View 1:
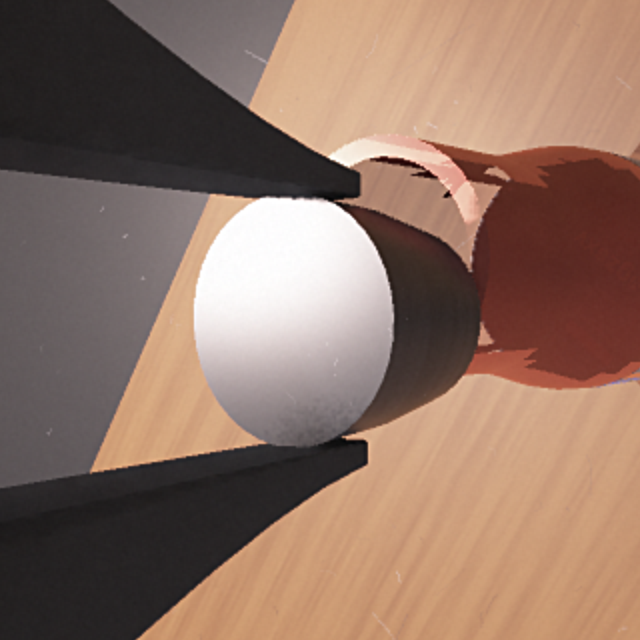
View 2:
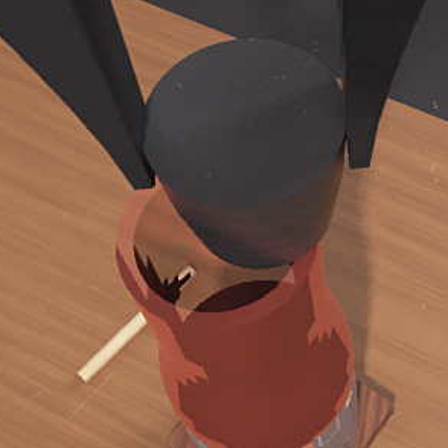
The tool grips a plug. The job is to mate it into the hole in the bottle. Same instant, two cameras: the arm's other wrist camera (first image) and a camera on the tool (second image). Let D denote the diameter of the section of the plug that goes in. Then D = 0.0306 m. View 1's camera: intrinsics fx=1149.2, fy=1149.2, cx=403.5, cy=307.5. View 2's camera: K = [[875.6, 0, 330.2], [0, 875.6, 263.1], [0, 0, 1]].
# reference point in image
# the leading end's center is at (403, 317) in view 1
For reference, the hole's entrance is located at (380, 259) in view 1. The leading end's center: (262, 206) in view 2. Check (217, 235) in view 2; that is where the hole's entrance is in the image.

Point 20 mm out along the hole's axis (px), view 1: (297, 255)
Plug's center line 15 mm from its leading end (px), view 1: (343, 319)
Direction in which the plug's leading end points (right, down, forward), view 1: [0.55, -0.01, 0.84]
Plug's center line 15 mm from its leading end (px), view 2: (252, 160)
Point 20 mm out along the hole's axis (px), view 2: (197, 176)
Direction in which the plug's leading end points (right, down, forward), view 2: [0.04, 0.45, 0.89]
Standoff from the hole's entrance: 1.1 mm
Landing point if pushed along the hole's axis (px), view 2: (263, 209)
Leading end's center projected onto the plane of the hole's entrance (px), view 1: (407, 317)
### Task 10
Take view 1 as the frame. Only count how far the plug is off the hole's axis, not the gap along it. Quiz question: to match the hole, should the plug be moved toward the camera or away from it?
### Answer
Away from it
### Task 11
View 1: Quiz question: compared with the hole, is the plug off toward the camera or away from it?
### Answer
Toward it
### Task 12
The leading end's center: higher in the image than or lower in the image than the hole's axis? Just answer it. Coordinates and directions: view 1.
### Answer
Lower
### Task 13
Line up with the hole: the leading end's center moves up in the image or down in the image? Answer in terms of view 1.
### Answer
Up
